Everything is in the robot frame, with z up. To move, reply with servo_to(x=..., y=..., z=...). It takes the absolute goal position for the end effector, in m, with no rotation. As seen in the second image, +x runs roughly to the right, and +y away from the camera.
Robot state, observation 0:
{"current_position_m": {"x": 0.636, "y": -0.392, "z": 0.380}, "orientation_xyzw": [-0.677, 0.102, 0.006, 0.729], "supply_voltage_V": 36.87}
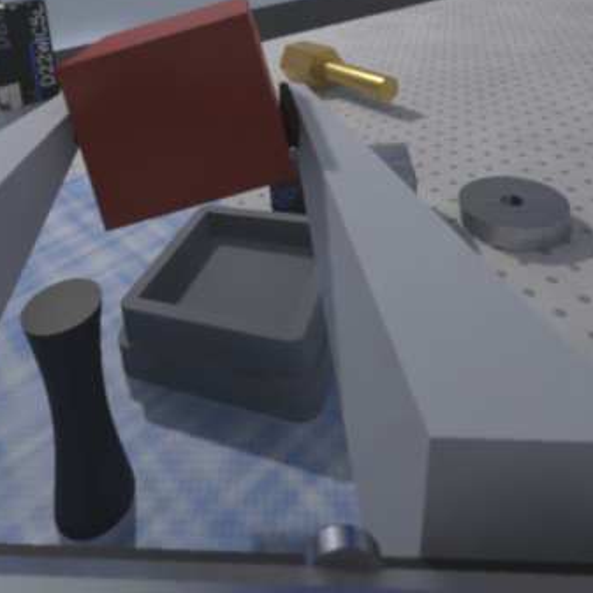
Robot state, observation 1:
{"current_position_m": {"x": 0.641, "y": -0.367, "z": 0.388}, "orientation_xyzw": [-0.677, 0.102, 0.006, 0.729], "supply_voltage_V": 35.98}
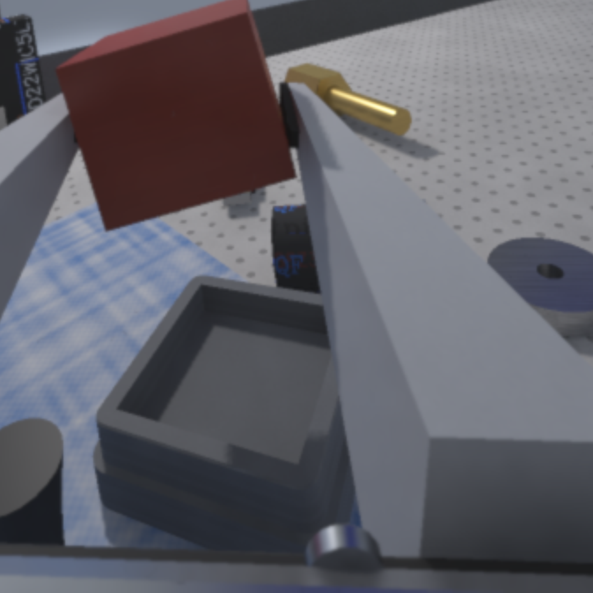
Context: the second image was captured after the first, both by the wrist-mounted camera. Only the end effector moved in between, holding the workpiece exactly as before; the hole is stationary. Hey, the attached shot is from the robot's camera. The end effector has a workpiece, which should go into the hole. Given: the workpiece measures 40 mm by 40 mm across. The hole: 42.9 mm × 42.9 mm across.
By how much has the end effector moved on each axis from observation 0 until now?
{"x": 0.005, "y": 0.025, "z": 0.008}
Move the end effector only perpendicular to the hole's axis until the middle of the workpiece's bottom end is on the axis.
servo_to(x=0.642, y=-0.366, z=0.388)
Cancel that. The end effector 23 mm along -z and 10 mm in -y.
servo_to(x=0.641, y=-0.377, z=0.365)
